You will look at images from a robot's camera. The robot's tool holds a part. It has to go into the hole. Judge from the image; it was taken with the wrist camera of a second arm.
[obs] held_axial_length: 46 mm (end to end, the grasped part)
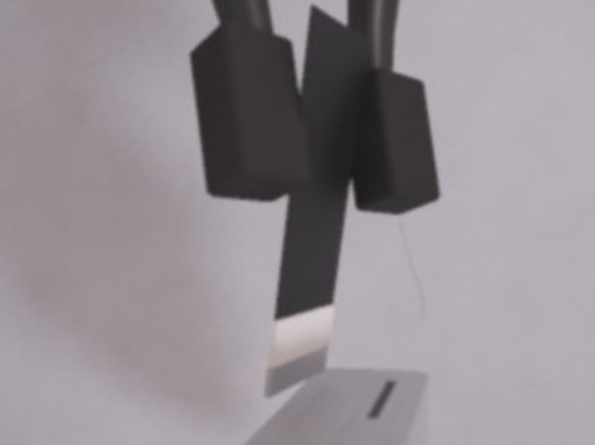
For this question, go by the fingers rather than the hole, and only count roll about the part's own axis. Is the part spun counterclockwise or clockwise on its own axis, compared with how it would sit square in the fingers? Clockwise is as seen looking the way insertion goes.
counterclockwise
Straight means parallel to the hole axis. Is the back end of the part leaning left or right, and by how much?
Right, 10°
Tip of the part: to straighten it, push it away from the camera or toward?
Toward
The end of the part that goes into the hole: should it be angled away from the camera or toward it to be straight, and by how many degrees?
Toward the camera, 2°
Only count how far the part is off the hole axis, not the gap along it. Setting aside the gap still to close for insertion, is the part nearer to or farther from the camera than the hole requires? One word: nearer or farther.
farther
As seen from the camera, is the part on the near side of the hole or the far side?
far
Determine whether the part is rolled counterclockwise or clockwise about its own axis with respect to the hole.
clockwise
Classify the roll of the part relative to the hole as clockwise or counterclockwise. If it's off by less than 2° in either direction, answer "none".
clockwise
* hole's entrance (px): x=382, y=396
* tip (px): x=296, y=382
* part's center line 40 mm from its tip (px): x=336, y=73
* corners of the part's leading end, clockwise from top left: x=263, y=396, x=320, y=368, x=325, y=370, x=268, y=398
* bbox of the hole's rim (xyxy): [365, 378, 396, 417]
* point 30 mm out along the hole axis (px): x=378, y=165
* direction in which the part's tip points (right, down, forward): [-0.15, 0.96, 0.24]
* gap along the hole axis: 1.6 mm
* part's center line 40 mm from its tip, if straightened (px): x=281, y=71
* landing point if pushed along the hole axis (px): x=297, y=393
